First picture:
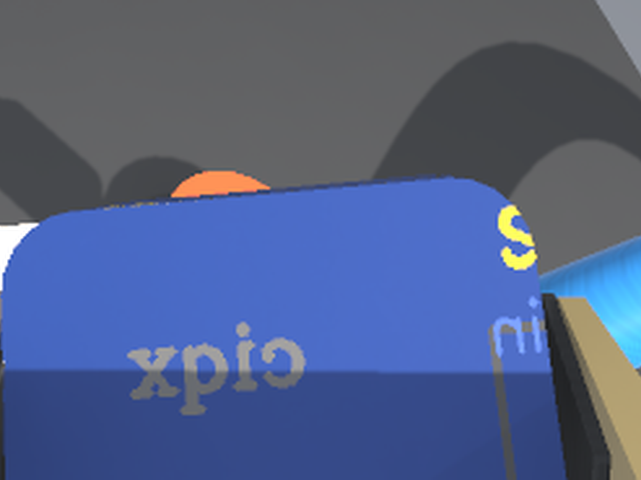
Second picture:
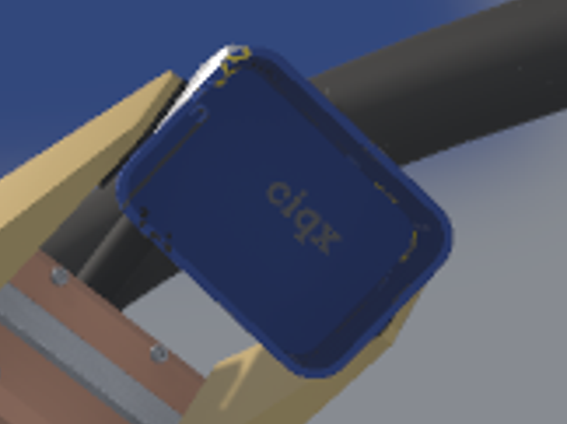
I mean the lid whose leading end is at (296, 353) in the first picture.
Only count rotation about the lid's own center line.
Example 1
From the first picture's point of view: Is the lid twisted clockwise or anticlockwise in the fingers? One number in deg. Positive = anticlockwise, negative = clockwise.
6
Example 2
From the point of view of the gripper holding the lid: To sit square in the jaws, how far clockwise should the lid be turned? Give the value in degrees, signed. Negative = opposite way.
6
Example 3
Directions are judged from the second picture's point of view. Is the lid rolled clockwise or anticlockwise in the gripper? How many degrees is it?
Clockwise, 6 deg
